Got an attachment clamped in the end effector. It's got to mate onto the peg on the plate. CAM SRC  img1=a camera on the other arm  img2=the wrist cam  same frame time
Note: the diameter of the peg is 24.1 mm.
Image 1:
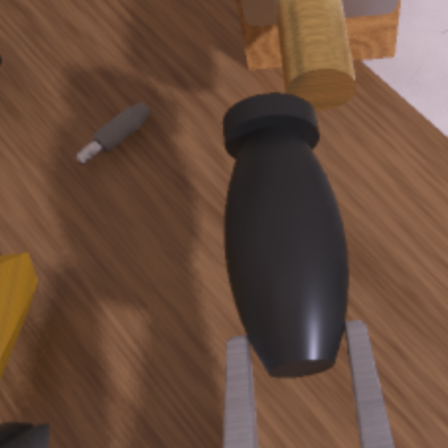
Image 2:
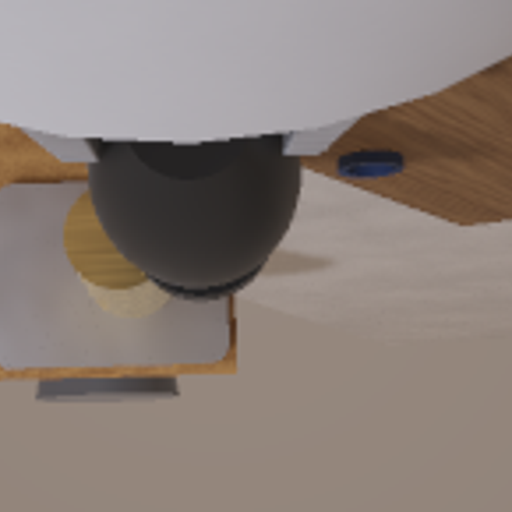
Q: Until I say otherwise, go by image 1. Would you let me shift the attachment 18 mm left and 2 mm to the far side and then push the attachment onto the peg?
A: Not yet. That move goes the wrong way. Move the attachment 18 mm right and 2 mm to the far side. Then slide it straight on.
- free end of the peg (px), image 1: [321, 90]
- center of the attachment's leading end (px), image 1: [269, 119]
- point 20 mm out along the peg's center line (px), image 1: [328, 140]
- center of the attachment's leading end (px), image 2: [201, 229]
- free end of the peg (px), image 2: [118, 234]
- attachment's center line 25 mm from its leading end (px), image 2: [198, 203]
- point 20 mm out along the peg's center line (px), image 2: [111, 215]
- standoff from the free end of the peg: 10 mm
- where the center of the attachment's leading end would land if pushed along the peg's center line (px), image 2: [201, 238]
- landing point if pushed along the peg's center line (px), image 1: [267, 93]
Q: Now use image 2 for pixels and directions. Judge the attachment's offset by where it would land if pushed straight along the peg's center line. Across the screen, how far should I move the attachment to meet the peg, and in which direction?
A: 18 mm to the left
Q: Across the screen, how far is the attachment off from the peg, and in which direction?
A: 18 mm to the right
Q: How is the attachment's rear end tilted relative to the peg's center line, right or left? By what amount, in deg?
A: 1 degree left
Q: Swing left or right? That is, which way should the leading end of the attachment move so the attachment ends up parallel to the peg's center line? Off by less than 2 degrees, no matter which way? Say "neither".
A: neither
